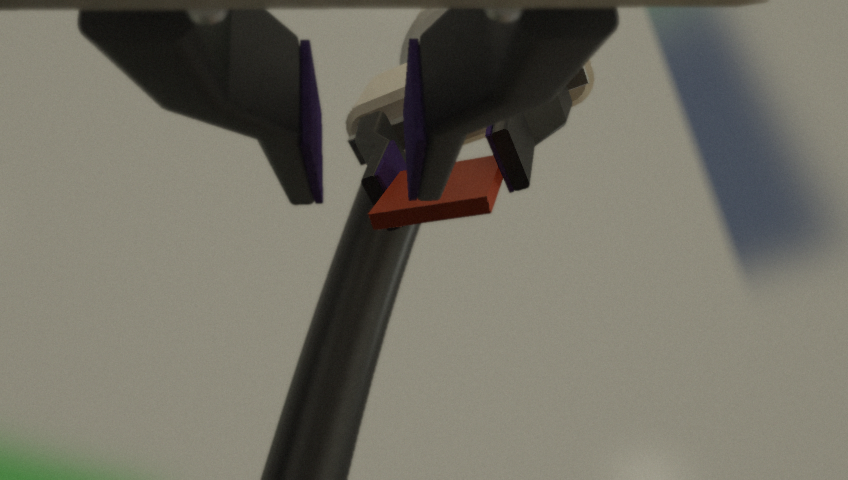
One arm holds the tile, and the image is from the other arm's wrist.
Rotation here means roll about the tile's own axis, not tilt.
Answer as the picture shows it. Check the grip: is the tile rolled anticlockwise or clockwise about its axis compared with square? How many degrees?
8° clockwise

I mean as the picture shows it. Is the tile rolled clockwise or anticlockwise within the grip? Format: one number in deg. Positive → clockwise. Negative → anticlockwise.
8

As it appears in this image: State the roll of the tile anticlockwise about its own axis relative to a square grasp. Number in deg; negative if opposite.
-8
